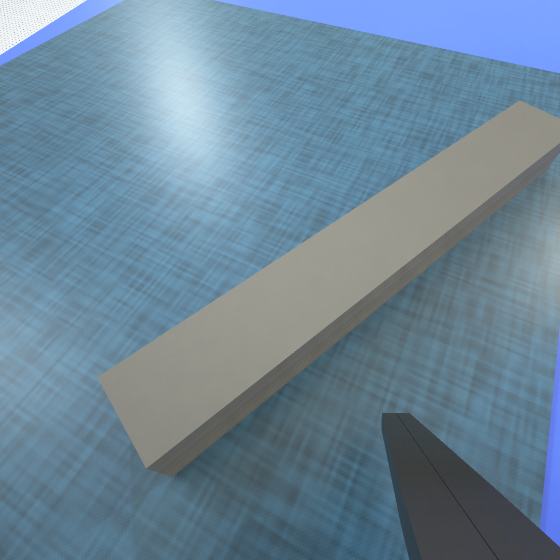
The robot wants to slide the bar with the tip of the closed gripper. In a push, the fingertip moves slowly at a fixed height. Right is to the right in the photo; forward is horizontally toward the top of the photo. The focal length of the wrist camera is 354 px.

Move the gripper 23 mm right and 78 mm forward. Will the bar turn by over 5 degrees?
No.

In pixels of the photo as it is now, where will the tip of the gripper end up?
[415, 226]

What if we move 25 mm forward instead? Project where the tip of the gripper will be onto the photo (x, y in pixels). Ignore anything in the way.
[381, 343]

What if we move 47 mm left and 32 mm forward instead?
[246, 323]

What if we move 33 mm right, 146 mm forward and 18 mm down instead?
[398, 158]
